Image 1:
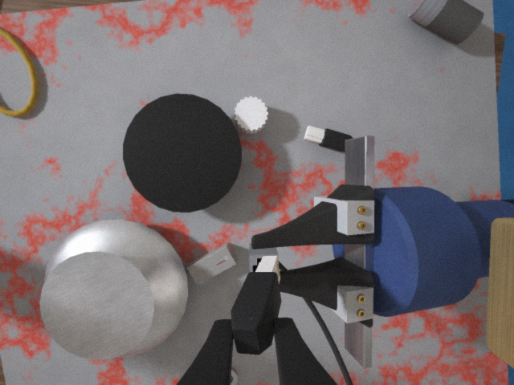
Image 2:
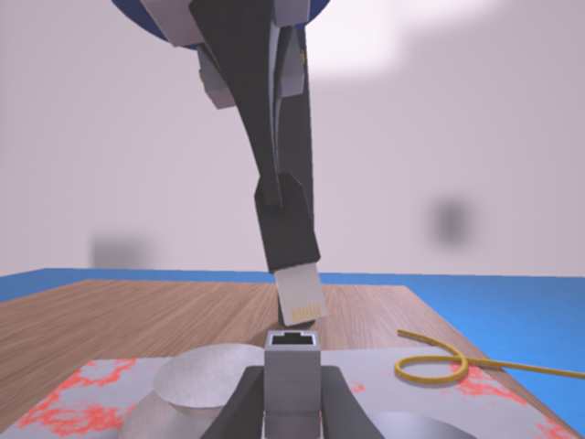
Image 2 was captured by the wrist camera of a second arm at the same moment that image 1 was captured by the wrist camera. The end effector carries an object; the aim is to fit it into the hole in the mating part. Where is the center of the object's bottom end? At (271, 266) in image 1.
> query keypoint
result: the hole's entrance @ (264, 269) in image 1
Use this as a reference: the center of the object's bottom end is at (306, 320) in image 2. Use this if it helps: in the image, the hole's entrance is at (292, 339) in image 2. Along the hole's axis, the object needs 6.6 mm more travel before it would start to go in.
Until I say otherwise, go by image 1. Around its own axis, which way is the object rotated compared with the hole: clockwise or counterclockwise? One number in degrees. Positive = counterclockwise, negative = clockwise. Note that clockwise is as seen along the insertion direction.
7
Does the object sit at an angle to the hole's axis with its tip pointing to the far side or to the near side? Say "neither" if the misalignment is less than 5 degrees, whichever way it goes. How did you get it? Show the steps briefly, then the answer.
Tip at (271, 266)
30 mm back along its center line: (256, 312)
If it were straight, that would be at (278, 296)
The difference has a component of 14.4 px to the far side
At about 2.71 px/mm, that's 14.4 / 2.71 = 5.3 mm
Its tail end leans asin(5.3 / 30) = 10° that way, so its tip points to the near side
Answer: near side
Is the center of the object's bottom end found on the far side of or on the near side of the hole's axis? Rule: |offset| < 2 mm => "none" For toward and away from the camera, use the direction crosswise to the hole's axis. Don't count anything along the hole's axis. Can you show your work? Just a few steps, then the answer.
Image 1: tip at (271, 266), hole at (264, 269)
Image 2: tip at (306, 320), hole at (292, 339)
Let g be the gap along the axis, d the offset away from image 1's camera, and s the offset to the right in image 1
s ≈ 3.9 mm
In image 1 it looks -0.9 mm out along the axis: 0.35 g + 0.94 d - 0.04 s = -0.9
In image 2 it looks 4.9 mm out along the axis: 0.93 g - 0.06 d - 0.37 s = 4.9
Solving: g = 6.6 mm, d = -3.3 mm
Answer: near side
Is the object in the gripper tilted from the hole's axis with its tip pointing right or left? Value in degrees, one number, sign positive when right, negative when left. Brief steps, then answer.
Tip at (271, 266)
30 mm back along its center line: (256, 312)
If it were straight, that would be at (278, 296)
The difference has a component of 25.1 px left
At about 2.81 px/mm, that's 25.1 / 2.81 = 8.9 mm
Its tail end leans asin(8.9 / 30) = 17° that way, so its tip points right
Answer: 17
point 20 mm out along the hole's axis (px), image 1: (266, 287)
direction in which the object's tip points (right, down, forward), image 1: [0.24, -0.29, 0.93]
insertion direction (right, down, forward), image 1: [-0.02, -0.07, 1.00]
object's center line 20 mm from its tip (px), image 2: (290, 250)
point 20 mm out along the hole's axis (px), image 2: (292, 270)
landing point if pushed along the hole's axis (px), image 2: (306, 344)
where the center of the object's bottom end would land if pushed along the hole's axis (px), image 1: (270, 262)
